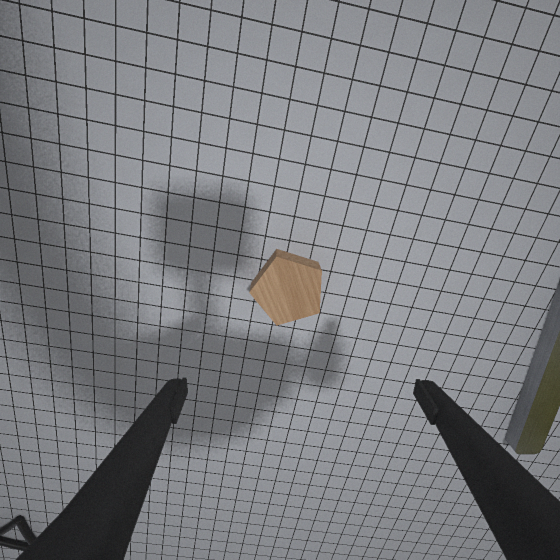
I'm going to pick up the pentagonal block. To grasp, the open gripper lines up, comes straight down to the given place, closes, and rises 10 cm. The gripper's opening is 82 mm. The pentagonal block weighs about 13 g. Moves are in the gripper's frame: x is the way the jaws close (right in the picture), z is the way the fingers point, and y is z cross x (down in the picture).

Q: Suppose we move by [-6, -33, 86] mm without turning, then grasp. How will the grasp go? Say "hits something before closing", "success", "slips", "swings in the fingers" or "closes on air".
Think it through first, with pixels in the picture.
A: Open fingertips: [211, 237] and [354, 238]
Their height above the table: 12 mm
Way in: clear.
Between the pads: nothing. They close 6 mm to the side of it.
Answer: closes on air
